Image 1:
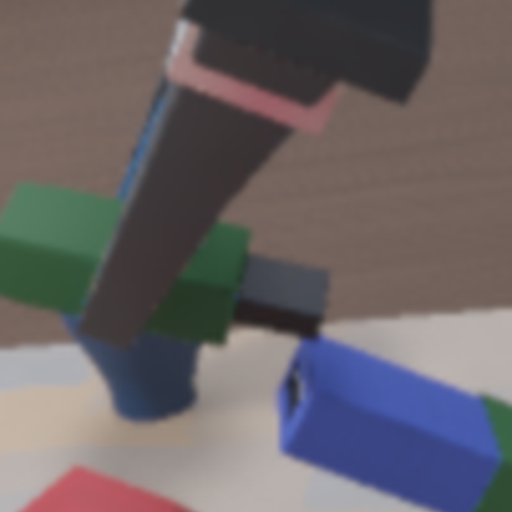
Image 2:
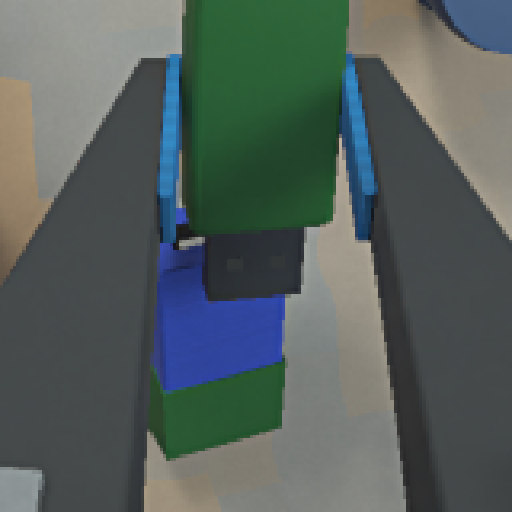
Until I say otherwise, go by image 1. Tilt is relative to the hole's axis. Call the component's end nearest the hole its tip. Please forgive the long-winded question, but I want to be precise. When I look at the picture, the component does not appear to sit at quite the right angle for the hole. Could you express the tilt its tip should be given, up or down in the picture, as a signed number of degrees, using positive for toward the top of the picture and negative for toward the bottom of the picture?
-9°
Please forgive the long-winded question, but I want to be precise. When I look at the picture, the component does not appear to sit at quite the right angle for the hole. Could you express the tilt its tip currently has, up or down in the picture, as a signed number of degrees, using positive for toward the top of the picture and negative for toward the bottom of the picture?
+9°
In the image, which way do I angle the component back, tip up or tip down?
Tip down
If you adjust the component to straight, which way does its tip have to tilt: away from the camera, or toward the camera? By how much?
Away from the camera, 10 degrees
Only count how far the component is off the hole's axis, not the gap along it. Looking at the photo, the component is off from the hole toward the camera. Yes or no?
Yes
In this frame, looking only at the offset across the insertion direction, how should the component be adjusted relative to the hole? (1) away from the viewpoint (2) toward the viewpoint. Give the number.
1
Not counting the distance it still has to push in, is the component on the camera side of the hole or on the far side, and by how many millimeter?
On the camera side, 5 mm.
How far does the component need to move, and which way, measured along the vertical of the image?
12 mm toward the bottom
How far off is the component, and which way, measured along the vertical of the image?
12 mm toward the top
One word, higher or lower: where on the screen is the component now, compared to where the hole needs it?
higher
